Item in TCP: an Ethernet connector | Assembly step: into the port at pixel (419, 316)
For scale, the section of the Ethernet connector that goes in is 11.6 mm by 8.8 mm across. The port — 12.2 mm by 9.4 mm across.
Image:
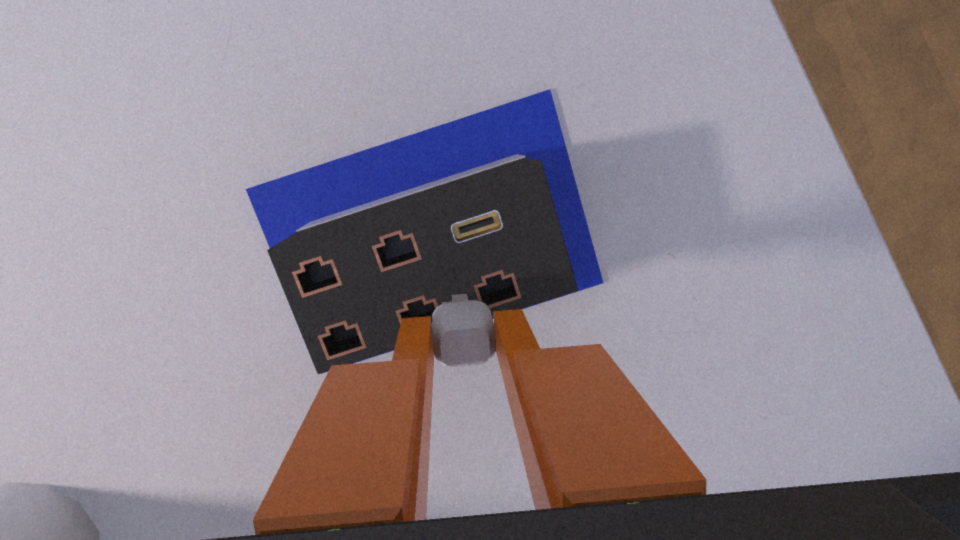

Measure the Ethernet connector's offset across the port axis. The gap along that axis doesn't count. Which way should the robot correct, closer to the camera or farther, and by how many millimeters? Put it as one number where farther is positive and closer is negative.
+4.5 mm
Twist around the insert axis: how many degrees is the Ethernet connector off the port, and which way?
14°, clockwise
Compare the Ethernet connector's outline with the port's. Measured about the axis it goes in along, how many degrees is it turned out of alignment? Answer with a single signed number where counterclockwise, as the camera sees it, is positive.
-14 degrees
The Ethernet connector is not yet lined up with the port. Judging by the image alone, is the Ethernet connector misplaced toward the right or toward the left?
Toward the right
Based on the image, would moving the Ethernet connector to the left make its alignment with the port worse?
No
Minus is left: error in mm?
13.7 mm
